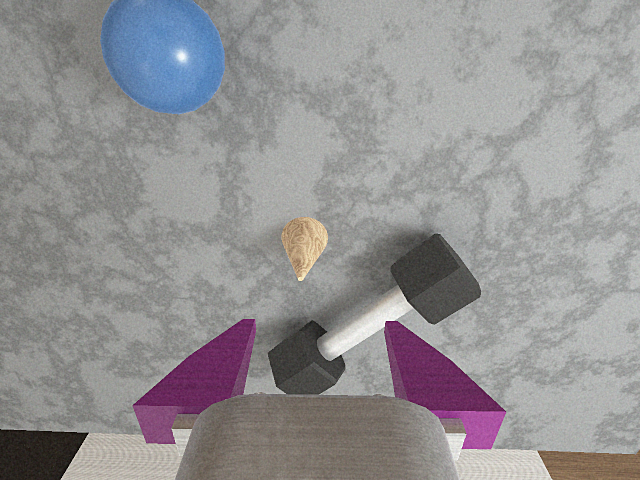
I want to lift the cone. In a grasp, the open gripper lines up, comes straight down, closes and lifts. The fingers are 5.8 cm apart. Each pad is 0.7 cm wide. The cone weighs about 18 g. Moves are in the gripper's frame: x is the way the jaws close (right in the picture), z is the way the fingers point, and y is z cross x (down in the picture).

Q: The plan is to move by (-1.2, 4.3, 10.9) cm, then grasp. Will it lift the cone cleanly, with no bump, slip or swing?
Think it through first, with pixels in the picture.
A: Open fingertips: (267, 269) and (342, 270)
Their height above the table: 4.6 cm
Way in: clear.
The fingers overlap it by 1.7 cm from their tips.
Width at the pads: 1.3 cm
Once gripped, the pads press on it about 15° from head-on.
Weight: about 18 g
Center of mass: (303, 247), 0.3 cm horizontally from the middle of where it's gripped
The pads can hold that.
Answer: Yes.
